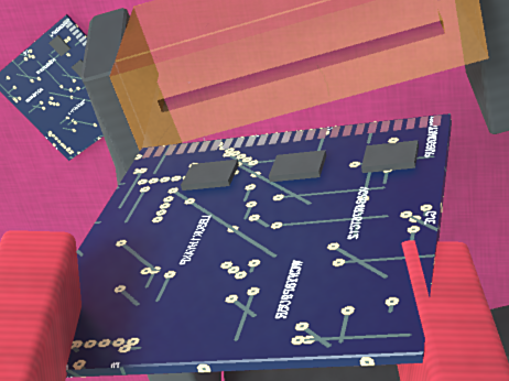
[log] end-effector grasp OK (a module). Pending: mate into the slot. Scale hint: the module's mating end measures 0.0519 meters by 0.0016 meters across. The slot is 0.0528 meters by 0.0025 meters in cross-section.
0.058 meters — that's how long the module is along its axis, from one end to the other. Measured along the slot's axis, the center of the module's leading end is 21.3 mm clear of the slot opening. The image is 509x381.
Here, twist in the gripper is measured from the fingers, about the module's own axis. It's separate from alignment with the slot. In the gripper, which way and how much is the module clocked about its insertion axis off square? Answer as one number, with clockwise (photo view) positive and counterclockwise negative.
-15°

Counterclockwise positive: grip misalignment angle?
+15°

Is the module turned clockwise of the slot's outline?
Yes.

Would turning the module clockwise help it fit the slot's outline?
No.

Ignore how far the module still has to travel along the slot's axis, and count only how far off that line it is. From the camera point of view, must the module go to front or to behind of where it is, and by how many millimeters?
To front, 3.2 mm

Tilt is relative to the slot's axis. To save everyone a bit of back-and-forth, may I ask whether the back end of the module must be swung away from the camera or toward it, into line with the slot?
Toward

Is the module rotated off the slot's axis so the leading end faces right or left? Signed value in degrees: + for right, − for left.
12

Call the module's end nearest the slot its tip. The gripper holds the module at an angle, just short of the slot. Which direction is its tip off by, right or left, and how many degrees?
Right, 12 degrees

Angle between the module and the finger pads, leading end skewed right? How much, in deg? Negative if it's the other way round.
12
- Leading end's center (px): (290, 135)
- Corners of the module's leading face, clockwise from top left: (145, 147), (446, 113), (447, 122), (148, 155)
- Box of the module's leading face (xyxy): [145, 113, 447, 155]
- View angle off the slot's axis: 21 degrees
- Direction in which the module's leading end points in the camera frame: [0.19, -0.60, 0.78]
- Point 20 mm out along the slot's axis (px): (303, 112)
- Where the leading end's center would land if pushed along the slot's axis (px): (287, 85)
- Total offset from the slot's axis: 3.9 mm
